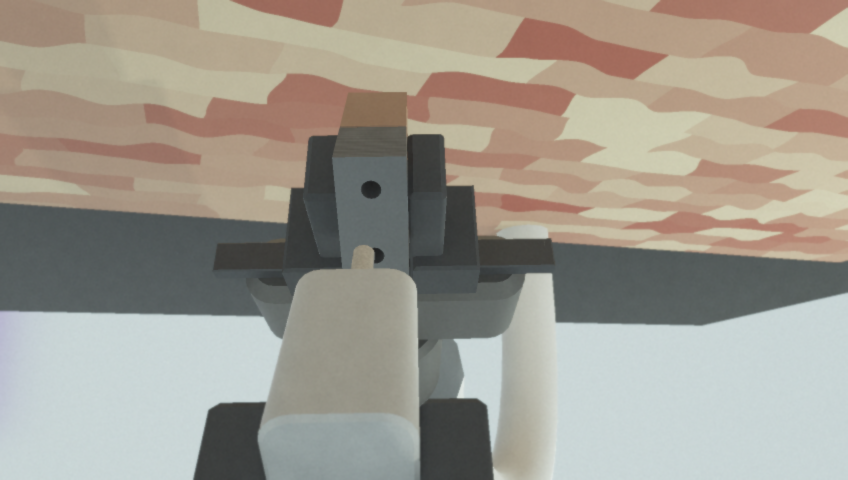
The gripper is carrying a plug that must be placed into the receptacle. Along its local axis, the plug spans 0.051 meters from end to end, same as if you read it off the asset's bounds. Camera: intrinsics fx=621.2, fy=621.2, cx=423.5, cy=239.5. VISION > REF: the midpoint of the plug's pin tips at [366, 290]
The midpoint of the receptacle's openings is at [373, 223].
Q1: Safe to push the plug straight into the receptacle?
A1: Yes. It's lined up and straight, so guide it straight in.
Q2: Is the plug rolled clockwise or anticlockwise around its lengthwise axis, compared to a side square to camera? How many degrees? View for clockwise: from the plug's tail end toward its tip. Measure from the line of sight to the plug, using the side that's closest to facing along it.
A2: anticlockwise, 8°
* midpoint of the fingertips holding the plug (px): [354, 426]
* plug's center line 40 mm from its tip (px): [351, 444]
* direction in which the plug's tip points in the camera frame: [-0.02, -0.53, 0.84]
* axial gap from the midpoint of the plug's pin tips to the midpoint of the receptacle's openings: 27 mm
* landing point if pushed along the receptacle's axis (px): [373, 223]
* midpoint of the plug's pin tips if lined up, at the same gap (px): [366, 290]
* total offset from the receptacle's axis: 0 mm
